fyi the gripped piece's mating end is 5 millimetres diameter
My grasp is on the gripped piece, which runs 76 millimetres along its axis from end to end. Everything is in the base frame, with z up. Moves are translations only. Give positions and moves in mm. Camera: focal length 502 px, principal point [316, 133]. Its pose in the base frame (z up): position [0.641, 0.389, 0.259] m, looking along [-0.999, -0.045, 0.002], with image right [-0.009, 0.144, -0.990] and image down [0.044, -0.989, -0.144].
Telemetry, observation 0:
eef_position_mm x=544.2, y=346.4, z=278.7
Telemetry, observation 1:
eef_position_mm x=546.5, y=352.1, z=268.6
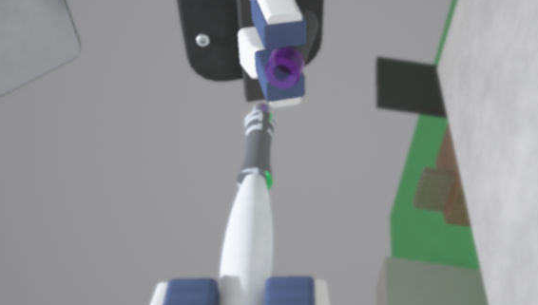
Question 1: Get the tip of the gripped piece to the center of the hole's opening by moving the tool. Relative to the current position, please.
x=-3.0, y=11.4, z=-4.1
